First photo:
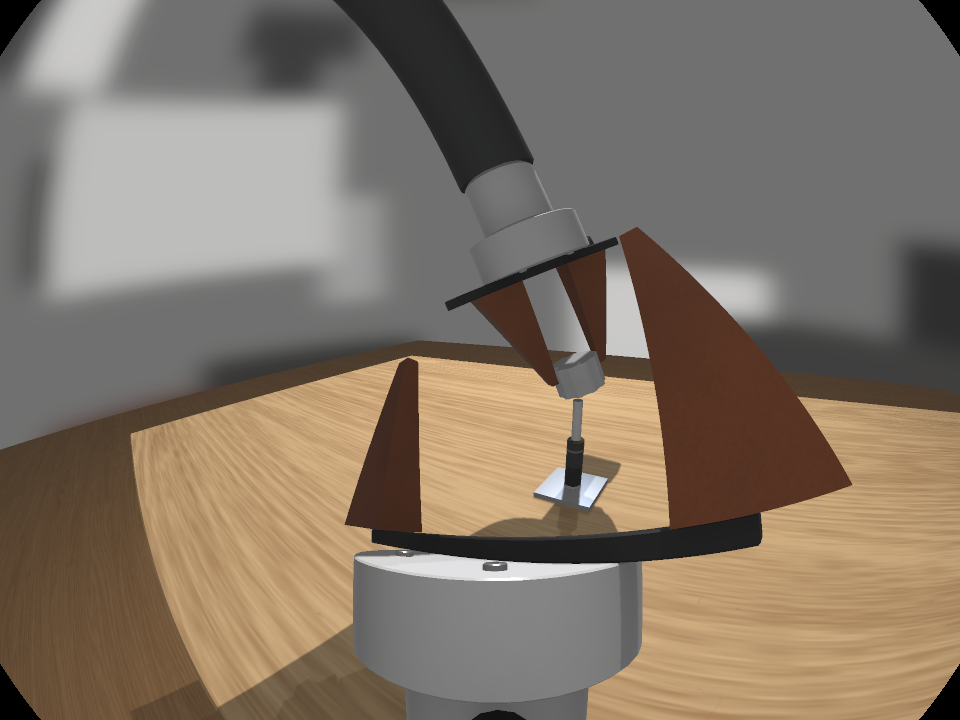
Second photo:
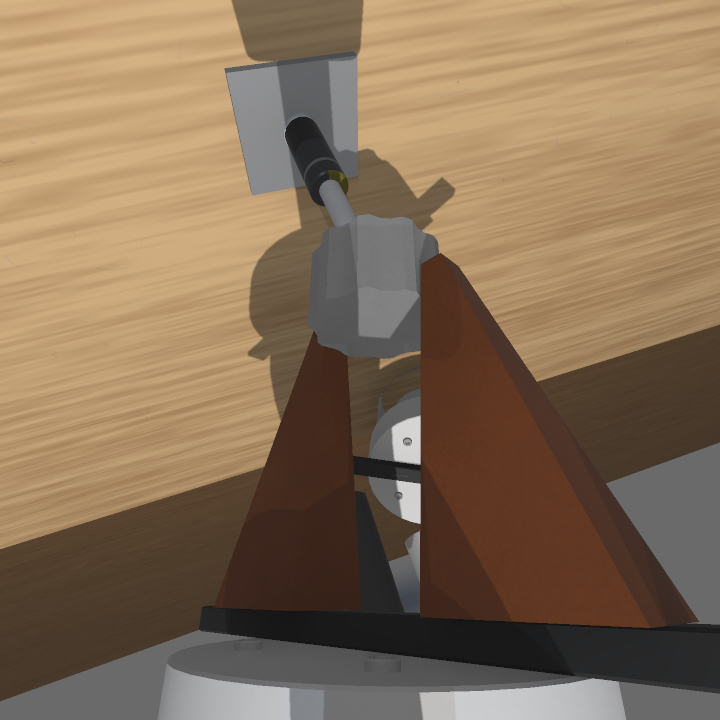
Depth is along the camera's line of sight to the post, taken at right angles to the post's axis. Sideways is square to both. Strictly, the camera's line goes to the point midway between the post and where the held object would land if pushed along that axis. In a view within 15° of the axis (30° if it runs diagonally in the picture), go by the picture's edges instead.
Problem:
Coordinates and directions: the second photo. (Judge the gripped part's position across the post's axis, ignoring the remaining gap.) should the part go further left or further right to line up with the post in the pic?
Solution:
further left

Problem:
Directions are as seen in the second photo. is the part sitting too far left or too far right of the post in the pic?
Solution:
too far right

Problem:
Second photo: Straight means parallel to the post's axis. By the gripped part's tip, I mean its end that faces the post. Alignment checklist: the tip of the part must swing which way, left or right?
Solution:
left

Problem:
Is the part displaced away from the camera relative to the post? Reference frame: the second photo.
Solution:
No

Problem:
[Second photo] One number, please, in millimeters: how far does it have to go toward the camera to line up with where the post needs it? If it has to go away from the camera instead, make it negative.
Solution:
-0.9 mm

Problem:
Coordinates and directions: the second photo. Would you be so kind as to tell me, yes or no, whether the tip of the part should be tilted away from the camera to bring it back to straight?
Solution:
Yes
